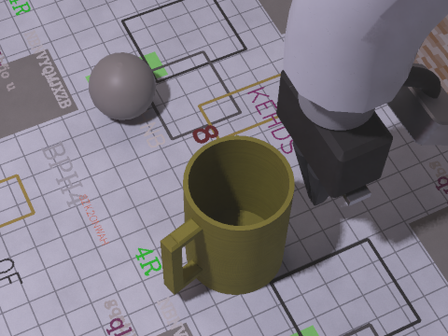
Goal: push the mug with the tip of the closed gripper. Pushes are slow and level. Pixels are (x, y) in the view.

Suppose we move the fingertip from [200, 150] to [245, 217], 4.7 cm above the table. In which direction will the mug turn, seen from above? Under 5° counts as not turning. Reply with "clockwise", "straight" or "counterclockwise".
clockwise
